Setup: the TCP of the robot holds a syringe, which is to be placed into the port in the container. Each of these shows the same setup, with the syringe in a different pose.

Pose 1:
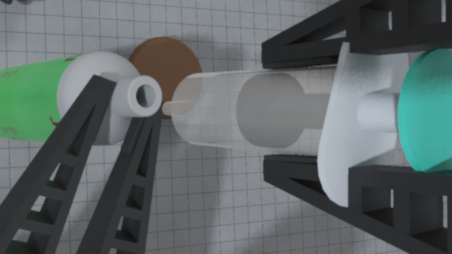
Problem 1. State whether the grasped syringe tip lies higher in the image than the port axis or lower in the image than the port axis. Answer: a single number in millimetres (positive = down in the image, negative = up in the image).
3.8
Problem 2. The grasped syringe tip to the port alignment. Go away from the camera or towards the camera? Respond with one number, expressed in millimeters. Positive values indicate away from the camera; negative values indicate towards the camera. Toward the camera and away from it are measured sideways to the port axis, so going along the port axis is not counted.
0.0
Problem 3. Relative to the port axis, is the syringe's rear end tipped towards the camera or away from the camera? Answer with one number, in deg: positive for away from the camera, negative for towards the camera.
0
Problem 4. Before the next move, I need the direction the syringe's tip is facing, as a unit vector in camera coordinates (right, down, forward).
[-0.62, -0.03, 0.78]

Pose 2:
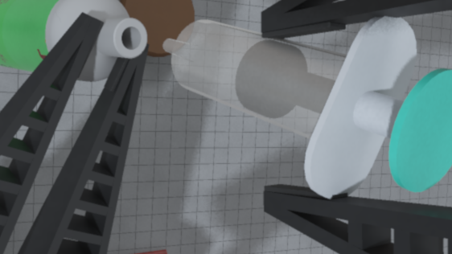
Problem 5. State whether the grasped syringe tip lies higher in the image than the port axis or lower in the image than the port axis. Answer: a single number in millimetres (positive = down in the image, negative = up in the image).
1.3
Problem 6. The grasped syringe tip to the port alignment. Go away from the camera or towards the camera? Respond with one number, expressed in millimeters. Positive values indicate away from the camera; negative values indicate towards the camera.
0.4
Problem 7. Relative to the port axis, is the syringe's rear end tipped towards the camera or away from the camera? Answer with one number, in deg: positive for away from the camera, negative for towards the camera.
0
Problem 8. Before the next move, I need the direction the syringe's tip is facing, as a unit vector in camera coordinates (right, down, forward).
[-0.61, -0.29, 0.74]

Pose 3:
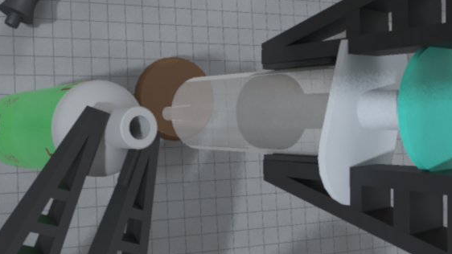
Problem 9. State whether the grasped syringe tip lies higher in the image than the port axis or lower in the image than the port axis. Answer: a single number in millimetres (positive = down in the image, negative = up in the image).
-3.7
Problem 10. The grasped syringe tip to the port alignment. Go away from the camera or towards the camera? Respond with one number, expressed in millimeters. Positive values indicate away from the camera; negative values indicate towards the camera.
-5.4
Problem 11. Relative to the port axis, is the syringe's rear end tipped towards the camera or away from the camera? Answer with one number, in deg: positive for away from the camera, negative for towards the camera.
3
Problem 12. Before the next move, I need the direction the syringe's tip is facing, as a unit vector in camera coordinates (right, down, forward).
[-0.62, -0.01, 0.79]

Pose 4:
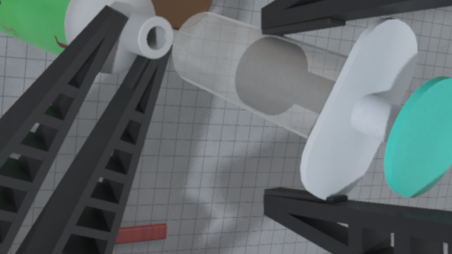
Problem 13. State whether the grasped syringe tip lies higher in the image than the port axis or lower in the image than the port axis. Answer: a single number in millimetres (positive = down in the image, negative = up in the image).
-1.7
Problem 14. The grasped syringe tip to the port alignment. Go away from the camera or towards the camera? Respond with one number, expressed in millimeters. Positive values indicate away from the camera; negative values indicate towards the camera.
0.4
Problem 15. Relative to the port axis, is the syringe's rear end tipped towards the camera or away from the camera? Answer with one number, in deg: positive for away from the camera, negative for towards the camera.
1
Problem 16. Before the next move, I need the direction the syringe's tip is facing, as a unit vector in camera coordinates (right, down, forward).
[-0.60, -0.33, 0.73]

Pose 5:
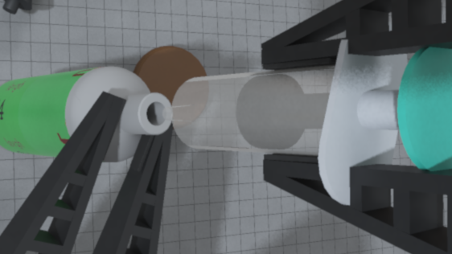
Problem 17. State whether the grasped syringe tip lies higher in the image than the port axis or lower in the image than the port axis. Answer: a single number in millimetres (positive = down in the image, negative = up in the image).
0.0
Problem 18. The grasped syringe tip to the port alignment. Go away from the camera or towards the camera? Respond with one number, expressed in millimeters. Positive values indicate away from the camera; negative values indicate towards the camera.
0.0
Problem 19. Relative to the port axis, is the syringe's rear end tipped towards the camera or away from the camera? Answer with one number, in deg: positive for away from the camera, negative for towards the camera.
0
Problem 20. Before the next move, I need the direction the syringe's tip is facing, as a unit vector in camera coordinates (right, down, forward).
[-0.62, -0.01, 0.79]

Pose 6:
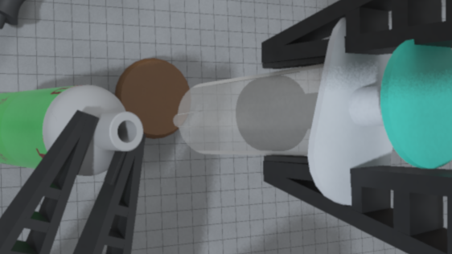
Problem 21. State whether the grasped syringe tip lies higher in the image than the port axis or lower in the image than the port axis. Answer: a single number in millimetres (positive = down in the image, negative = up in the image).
-3.4
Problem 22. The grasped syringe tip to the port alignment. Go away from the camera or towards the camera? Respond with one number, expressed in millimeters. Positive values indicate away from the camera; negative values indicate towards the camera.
-4.4
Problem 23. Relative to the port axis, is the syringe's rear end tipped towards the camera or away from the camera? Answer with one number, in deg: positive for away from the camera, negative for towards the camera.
-5
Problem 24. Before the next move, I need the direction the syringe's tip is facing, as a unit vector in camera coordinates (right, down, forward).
[-0.55, 0.03, 0.84]

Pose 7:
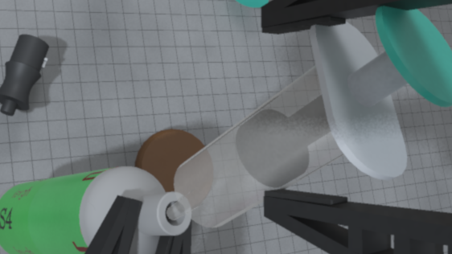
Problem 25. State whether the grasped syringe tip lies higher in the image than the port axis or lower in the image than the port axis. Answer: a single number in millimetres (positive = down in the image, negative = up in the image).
0.1
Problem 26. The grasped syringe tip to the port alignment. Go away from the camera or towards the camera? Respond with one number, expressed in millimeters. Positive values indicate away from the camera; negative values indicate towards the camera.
2.9
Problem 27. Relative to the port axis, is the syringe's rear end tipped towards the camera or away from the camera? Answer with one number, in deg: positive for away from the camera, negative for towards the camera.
1
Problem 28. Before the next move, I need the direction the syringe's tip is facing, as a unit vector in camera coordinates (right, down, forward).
[-0.59, 0.46, 0.67]

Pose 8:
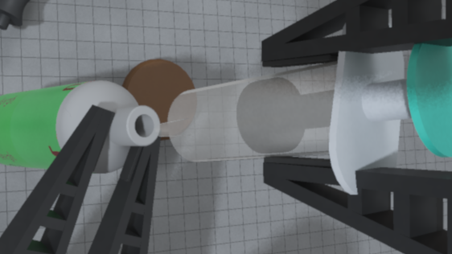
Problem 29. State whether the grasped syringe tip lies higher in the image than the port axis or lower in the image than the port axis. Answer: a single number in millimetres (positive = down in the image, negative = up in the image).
1.4
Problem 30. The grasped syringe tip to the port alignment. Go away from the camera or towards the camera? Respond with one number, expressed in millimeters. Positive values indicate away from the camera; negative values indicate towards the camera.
3.4
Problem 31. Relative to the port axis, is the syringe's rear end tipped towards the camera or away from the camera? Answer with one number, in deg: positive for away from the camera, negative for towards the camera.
3
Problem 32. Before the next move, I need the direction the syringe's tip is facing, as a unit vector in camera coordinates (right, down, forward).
[-0.66, 0.09, 0.75]
